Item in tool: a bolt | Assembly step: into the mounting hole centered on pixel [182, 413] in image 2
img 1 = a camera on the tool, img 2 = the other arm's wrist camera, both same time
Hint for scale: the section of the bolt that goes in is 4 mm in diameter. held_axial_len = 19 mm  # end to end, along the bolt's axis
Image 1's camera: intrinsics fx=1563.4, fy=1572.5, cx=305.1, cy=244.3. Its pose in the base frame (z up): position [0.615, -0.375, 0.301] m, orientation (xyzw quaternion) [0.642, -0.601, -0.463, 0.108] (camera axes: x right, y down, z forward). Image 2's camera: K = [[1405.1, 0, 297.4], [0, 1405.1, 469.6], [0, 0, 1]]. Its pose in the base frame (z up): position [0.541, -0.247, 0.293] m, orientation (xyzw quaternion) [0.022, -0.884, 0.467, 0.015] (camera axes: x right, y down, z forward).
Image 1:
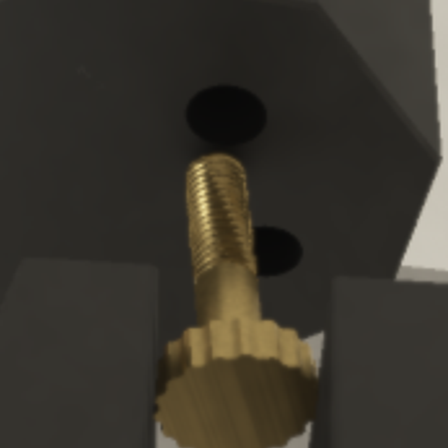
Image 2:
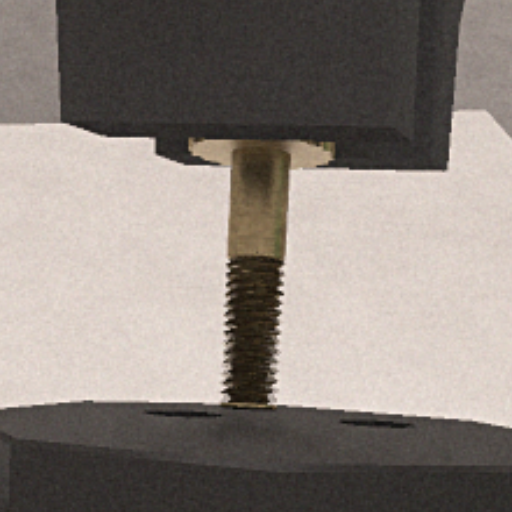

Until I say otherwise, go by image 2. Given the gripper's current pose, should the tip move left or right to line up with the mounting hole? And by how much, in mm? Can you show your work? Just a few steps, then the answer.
Tip at (247, 408), mounting hole at (182, 413)
Gap along the axis ≈ 0.7 mm
Pushed straight in, it lands at (247, 419)
Its miss has a component of 65.1 px right
Scale that way ≈ 15.15 px/mm
Offset = 65.1 / 15.15 = 4.3 mm
=> Left, 4.3 mm
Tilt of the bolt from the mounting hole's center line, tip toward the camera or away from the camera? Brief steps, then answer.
If it were straight, the bolt would be seen about 86° from end-on
It's seen about 92° from end-on
Its rear end leans 92 - 86 = 6° away from the camera, so its tip points toward the camera
=> Toward
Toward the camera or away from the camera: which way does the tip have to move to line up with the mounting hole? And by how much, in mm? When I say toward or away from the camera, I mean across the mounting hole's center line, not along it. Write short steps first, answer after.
Image 2: tip at (247, 408), mounting hole at (182, 413)
Image 1: tip at (215, 174), mounting hole at (226, 115)
Let g be the gap along the axis, d the offset away from image 2's camera, and s the offset to the right in image 2
s ≈ 4.3 mm
In image 2 it looks 0.5 mm out along the axis: 1.0 g + 0.08 d = 0.5
In image 1 it looks -0.5 mm across the axis (right is positive): 0.96 d + 0.29 s = -0.5
Solving: g = 0.6 mm, d = -1.8 mm
=> Away, 1.8 mm
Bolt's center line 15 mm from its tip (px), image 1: (232, 349)
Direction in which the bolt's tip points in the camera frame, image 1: [-0.11, -0.72, 0.69]
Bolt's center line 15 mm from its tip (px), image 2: (260, 180)
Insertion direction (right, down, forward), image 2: [-0.05, 0.99, 0.12]
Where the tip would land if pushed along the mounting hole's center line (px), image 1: (215, 167)
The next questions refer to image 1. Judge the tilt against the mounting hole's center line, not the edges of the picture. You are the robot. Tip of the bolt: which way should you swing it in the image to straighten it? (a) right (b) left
a
